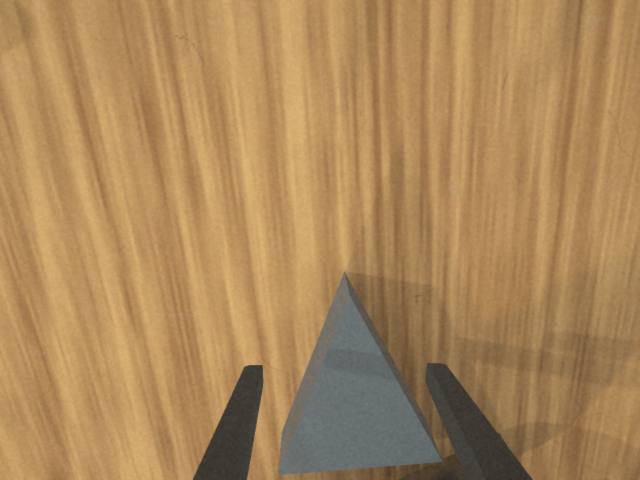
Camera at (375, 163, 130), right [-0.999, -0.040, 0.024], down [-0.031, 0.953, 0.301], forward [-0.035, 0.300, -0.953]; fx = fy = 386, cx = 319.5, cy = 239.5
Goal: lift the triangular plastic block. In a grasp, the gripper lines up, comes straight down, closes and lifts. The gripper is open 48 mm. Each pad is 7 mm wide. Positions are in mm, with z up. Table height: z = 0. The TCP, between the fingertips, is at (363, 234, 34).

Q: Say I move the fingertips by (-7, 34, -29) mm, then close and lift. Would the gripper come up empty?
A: Yes.

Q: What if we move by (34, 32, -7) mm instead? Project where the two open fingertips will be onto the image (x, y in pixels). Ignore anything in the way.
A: (163, 438) and (307, 436)

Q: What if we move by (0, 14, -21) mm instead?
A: (270, 370) and (404, 368)

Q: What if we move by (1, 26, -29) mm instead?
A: (270, 382) and (395, 380)
